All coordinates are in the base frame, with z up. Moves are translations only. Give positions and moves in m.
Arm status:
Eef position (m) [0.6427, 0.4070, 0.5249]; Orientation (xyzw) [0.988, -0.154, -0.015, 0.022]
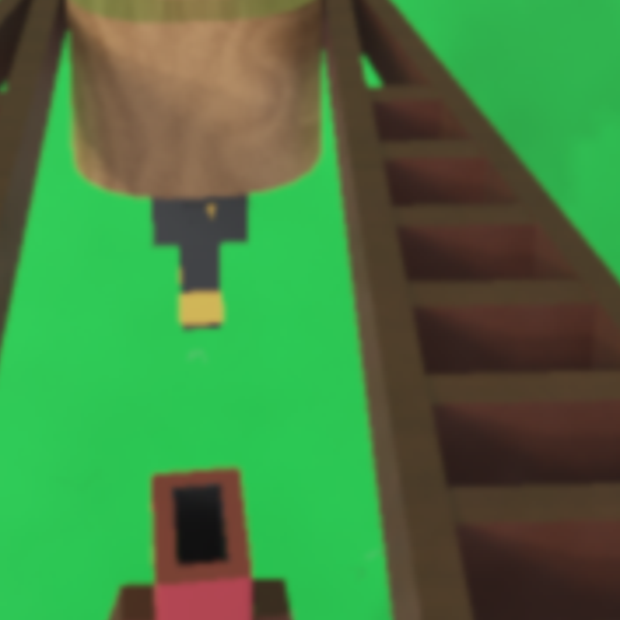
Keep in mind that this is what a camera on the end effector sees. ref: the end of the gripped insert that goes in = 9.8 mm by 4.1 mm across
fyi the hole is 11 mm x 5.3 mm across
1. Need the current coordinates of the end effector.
[0.6427, 0.4070, 0.5249]
